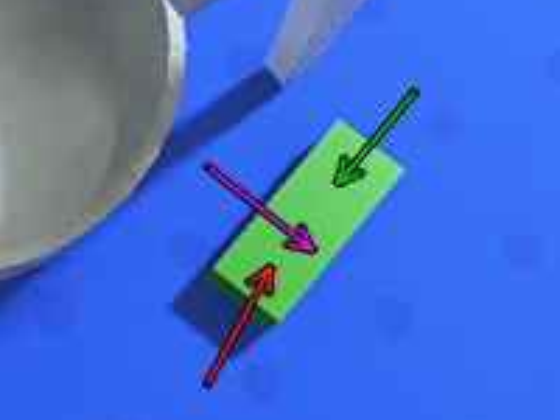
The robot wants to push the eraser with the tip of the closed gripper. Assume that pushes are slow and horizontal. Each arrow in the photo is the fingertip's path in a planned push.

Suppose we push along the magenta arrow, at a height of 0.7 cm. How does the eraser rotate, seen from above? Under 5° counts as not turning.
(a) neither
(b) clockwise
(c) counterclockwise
c
